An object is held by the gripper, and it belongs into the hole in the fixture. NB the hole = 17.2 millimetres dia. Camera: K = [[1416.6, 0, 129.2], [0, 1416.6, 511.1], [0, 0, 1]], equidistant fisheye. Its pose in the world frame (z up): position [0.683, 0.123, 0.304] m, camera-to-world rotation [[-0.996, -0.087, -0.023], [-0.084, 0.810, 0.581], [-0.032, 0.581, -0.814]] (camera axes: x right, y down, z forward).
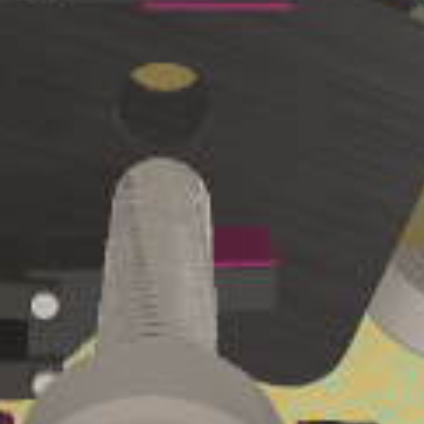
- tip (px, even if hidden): (161, 201)
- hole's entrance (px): (163, 107)
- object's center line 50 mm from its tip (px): (157, 329)
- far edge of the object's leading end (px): (159, 241)
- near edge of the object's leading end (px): (162, 159)
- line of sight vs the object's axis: 19.9 degrees
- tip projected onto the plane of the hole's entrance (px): (162, 140)
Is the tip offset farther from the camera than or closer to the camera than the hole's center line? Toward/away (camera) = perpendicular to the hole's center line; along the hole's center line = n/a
farther
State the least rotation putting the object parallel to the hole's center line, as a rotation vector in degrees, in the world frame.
[-3, 0, 0]
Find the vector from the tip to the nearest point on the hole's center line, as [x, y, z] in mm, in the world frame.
[0.6, -6.4, 0.0]
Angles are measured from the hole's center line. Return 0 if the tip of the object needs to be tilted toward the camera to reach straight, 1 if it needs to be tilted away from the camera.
0
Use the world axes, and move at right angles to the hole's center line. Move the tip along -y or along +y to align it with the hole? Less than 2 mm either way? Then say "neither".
-y
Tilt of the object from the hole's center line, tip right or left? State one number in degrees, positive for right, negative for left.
0.0
